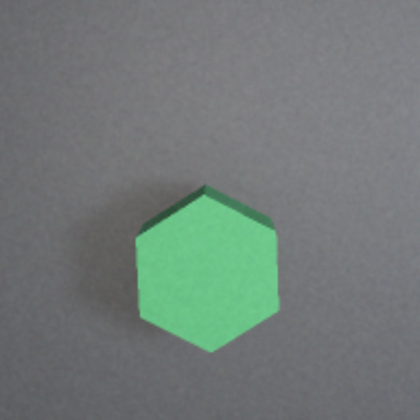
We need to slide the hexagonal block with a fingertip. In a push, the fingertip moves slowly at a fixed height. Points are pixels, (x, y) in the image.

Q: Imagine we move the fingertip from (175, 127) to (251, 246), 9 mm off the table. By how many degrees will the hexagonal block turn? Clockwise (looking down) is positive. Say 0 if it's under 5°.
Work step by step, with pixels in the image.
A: In the image, it goes mostly down.
The center of mass is at (208, 265).
The push's line passes right of the center of mass.
Pushing down, right of the center of mass, turns it clockwise.
Answer: 36
